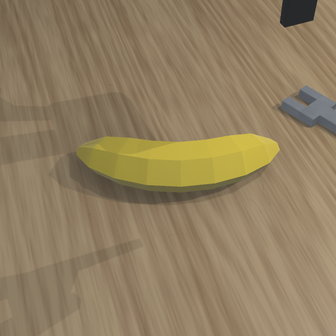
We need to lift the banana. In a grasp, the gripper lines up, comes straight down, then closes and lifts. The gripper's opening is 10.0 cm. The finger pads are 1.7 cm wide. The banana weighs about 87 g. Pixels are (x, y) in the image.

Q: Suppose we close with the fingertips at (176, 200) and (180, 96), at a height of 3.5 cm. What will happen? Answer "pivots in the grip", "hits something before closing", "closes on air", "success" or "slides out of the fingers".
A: closes on air
